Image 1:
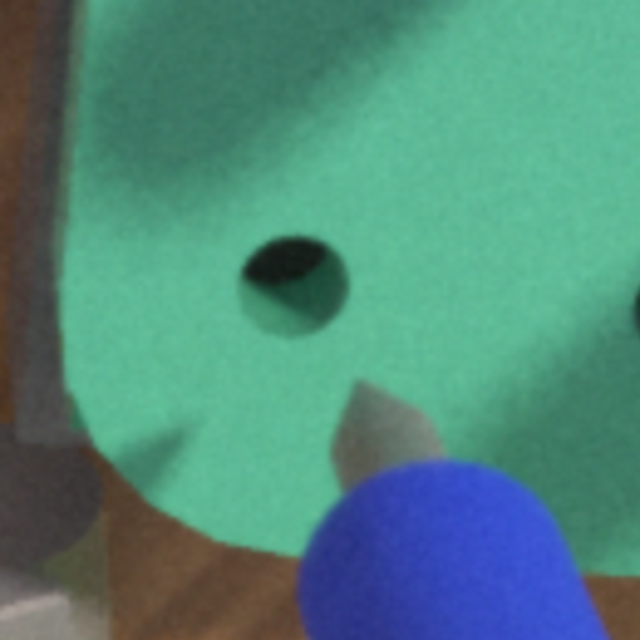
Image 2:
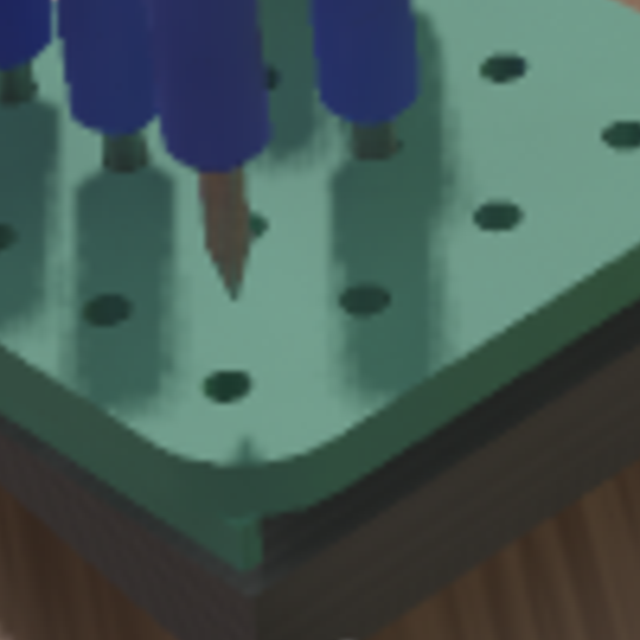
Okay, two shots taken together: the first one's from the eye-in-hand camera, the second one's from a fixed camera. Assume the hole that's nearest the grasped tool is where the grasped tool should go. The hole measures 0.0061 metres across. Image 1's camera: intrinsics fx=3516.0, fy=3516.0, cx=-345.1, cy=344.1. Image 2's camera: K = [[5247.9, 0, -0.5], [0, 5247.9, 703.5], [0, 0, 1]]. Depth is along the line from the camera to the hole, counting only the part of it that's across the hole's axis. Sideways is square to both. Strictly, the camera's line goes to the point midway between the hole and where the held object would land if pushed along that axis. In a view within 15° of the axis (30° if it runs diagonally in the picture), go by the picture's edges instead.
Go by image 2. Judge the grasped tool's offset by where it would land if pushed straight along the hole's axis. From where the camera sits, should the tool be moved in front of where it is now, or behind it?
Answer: in front

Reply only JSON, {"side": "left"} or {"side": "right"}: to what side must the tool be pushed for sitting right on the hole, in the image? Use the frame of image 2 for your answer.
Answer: {"side": "left"}

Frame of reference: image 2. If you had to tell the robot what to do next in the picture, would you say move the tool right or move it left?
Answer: I'd say move it left.

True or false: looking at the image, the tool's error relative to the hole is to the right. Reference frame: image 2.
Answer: True
